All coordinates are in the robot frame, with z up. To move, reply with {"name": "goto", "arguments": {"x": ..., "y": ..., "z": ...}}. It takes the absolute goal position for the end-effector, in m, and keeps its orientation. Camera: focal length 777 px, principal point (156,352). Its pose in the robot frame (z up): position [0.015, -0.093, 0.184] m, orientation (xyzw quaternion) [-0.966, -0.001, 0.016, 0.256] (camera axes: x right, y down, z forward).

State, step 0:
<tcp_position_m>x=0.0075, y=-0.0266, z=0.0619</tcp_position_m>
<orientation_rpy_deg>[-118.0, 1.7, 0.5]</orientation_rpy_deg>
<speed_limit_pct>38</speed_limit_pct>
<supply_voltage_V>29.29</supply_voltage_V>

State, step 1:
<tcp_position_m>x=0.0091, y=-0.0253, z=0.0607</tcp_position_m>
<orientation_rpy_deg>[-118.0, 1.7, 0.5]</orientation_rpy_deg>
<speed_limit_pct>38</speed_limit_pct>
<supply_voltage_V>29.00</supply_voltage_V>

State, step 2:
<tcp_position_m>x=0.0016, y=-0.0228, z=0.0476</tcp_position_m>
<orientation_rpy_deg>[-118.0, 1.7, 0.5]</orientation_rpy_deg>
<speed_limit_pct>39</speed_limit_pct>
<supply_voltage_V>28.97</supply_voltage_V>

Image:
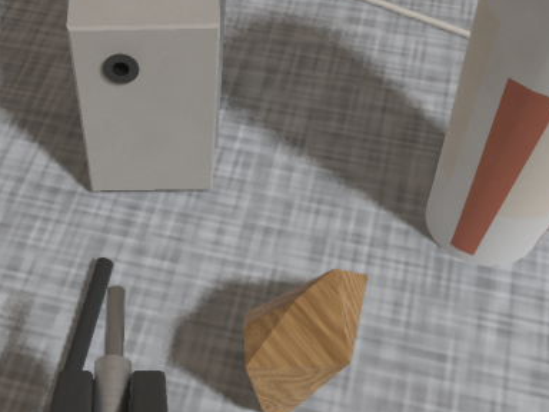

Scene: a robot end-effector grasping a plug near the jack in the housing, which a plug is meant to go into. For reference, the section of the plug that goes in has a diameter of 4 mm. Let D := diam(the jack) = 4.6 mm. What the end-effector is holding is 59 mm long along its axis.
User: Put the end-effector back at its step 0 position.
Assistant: {"name": "goto", "arguments": {"x": 0.0075, "y": -0.0266, "z": 0.0619}}

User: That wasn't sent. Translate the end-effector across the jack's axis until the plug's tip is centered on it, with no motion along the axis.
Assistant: {"name": "goto", "arguments": {"x": -0.0003, "y": -0.0228, "z": 0.0414}}
